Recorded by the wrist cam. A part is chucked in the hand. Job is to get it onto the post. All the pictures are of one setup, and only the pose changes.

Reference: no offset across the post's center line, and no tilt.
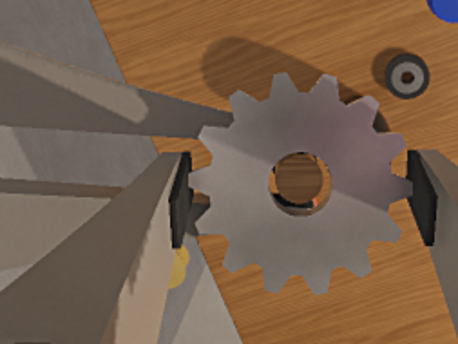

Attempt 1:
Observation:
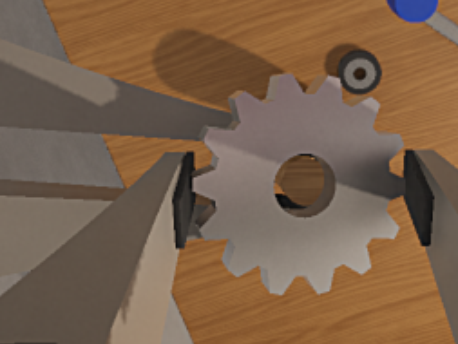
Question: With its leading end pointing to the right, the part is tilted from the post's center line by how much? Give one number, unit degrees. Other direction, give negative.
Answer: -7
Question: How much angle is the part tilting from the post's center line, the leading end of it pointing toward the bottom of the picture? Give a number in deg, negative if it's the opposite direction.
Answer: -1
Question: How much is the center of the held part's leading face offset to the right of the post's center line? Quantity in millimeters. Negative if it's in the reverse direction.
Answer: -3.6
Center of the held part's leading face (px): [294, 180]
